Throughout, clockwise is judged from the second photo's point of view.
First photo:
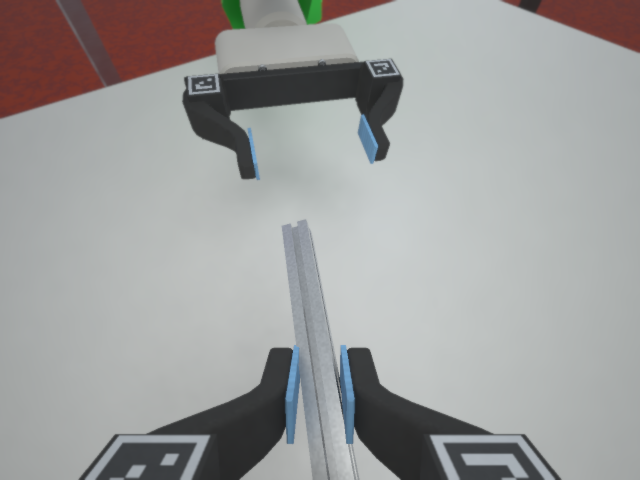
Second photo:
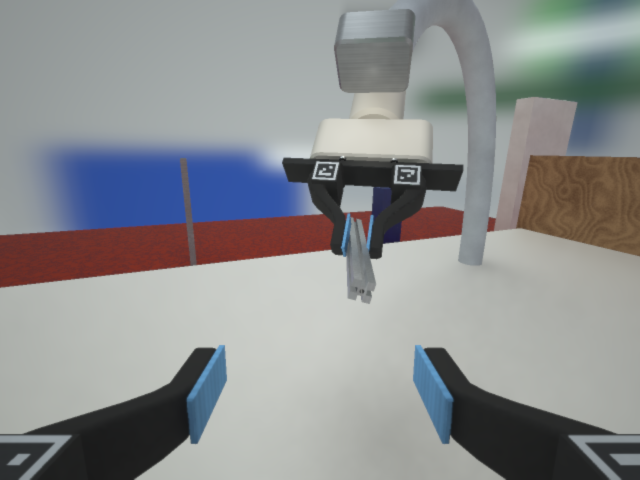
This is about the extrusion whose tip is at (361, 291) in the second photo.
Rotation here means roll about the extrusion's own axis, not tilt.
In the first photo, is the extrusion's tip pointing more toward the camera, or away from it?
Away
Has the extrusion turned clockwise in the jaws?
Yes
